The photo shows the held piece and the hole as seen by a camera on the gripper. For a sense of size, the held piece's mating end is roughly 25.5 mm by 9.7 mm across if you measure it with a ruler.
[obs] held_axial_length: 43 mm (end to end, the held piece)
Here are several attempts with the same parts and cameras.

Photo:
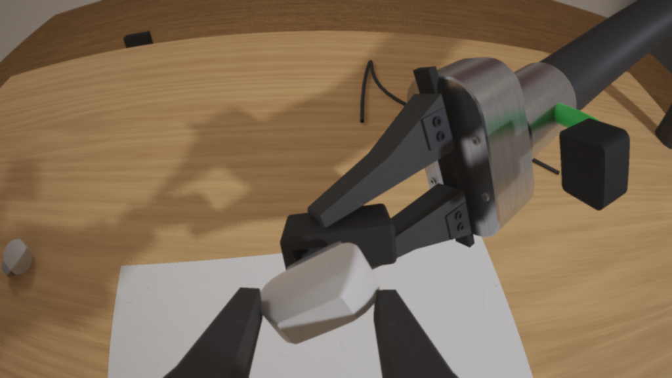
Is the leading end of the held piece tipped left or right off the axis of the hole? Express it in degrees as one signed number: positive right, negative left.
0
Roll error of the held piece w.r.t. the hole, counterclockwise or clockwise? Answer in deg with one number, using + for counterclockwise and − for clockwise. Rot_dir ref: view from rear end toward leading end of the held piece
21
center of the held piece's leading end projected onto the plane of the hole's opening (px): [320, 254]

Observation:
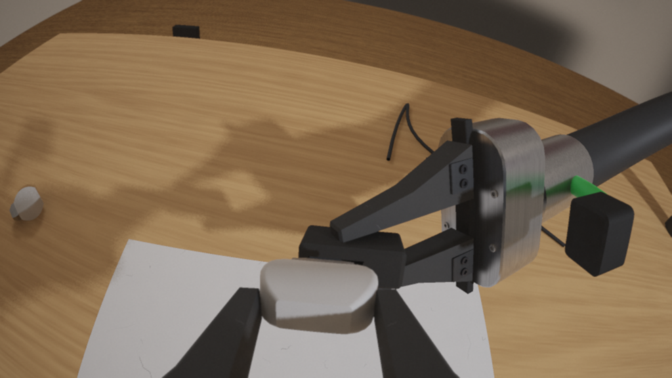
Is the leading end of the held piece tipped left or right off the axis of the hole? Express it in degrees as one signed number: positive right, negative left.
-1
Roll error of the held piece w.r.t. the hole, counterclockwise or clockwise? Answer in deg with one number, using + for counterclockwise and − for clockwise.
1
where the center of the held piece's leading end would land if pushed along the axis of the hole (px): [325, 256]

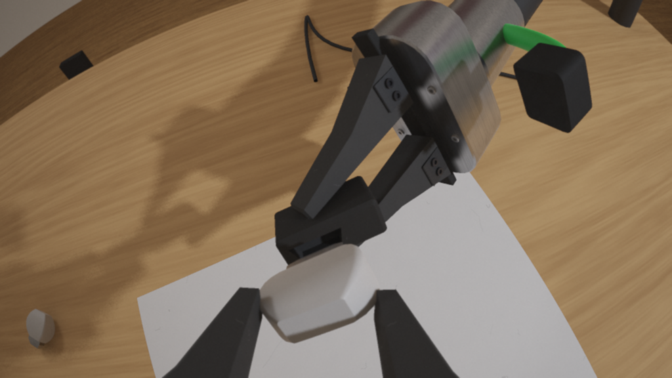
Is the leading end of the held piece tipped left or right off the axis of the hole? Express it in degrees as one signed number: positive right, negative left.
8
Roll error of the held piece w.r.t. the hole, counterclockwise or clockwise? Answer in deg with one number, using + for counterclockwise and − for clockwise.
3
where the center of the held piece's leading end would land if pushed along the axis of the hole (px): [316, 242]

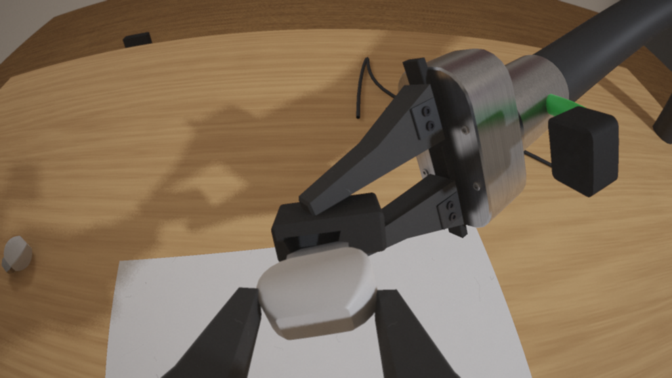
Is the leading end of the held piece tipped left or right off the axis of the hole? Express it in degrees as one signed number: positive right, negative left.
1
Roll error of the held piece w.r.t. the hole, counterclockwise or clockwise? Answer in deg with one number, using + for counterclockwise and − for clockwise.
7
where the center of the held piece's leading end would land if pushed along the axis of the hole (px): [321, 243]

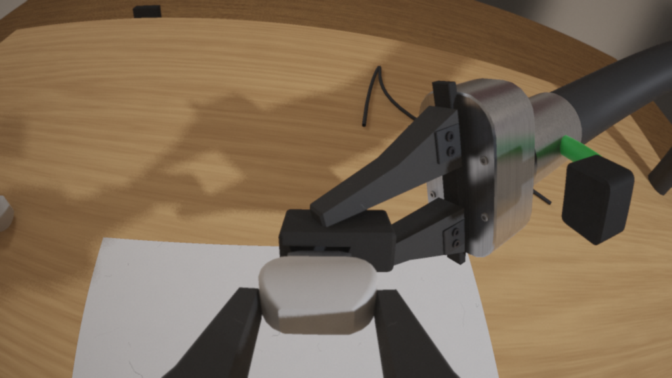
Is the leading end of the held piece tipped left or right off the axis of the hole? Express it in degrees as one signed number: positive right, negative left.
0
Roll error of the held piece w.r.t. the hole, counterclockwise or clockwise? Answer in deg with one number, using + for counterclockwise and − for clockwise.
0
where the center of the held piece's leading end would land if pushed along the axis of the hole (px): [319, 257]

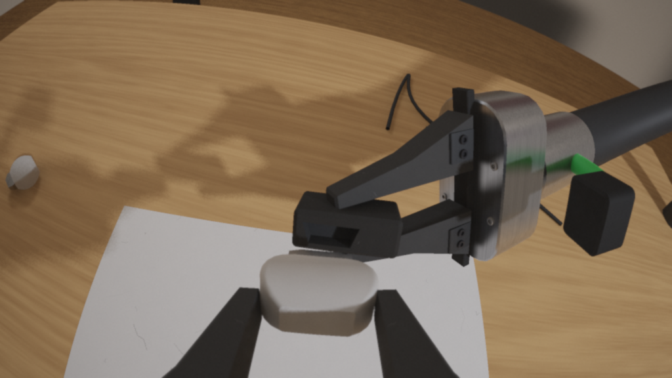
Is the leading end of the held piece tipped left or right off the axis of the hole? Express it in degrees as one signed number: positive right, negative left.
-5
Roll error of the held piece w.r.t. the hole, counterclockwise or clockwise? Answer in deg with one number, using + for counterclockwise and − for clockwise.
0
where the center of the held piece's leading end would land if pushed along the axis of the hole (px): [323, 243]

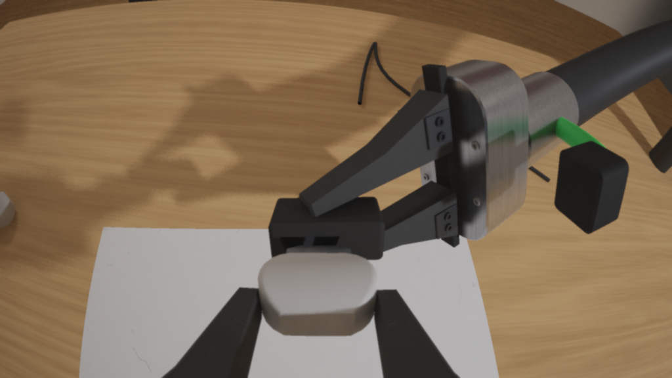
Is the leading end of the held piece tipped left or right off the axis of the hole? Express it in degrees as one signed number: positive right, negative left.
-1
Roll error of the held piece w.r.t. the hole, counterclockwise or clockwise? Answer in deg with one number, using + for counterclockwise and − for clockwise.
-1
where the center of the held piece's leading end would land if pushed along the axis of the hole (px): [319, 246]

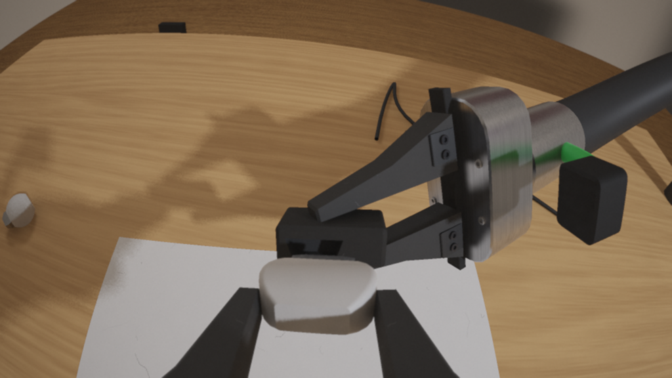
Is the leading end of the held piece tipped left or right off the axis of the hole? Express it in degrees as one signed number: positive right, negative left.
1
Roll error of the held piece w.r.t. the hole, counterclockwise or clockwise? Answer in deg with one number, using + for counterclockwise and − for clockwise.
0
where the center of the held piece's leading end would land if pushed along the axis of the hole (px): [326, 253]
